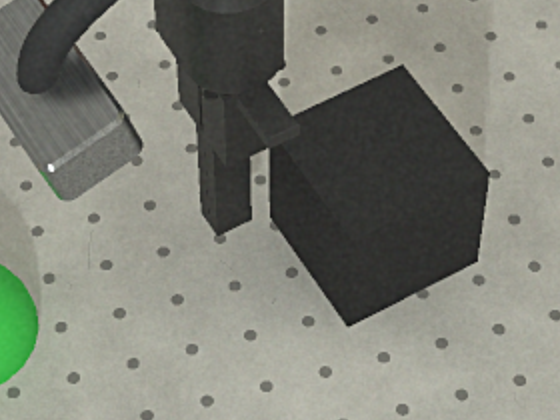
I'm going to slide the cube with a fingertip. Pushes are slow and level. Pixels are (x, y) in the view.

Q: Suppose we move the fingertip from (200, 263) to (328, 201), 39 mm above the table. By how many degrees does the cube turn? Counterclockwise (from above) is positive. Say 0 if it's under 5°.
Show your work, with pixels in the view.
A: In the view, it goes mostly right.
The center of mass is at (375, 195). Projected to the push's height, it's at (376, 179).
The push's line passes through the center of mass.
Pushing right, through the center of mass, slides it with almost no turn.
Answer: 0
